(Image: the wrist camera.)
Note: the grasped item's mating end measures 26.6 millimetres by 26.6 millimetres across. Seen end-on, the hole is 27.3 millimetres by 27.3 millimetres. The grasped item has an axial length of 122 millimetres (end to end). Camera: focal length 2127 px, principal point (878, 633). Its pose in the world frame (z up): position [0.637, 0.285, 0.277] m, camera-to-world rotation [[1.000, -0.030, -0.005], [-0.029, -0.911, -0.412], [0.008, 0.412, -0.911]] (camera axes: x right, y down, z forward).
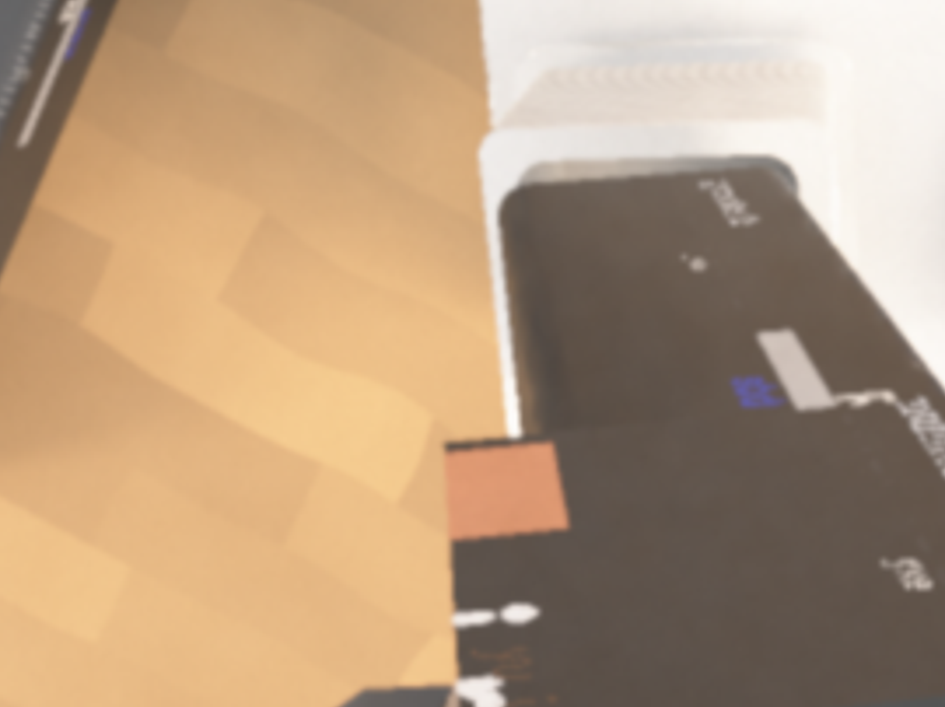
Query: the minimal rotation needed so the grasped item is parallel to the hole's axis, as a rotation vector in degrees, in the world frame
[0, -11, 0]
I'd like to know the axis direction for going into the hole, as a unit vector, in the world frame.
[0.00, 0.00, -1.00]
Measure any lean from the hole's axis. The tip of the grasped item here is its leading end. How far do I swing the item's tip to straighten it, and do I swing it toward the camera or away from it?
4°, toward the camera
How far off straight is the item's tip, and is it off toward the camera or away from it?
4°, away from the camera
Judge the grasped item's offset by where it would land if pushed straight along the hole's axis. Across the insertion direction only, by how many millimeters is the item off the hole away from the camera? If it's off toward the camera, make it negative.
-1.2 mm
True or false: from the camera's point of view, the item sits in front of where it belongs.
True
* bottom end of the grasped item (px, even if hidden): (653, 316)
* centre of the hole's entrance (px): (665, 297)
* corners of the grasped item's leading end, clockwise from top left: (502, 191), (780, 171), (793, 432), (529, 457)
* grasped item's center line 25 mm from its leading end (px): (685, 398)
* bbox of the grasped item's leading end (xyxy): [502, 171, 793, 457]
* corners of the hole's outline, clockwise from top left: (511, 161), (798, 152), (810, 425), (539, 433)
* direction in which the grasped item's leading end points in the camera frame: [-0.20, -0.40, 0.89]
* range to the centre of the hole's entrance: 21.1 cm
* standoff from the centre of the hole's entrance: 11.6 mm
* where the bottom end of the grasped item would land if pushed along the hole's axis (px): (663, 283)
